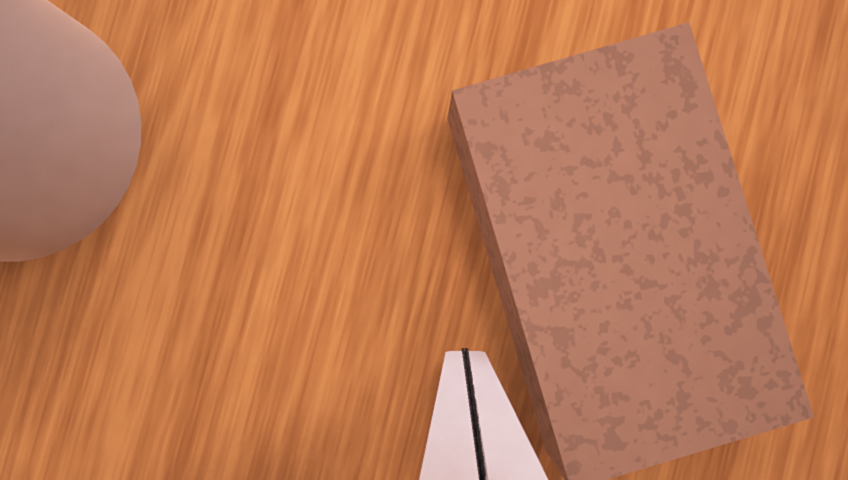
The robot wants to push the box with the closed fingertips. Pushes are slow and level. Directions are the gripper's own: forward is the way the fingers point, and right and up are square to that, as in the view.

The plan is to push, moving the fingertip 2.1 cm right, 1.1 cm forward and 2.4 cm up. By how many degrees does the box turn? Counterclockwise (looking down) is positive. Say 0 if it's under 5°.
-10
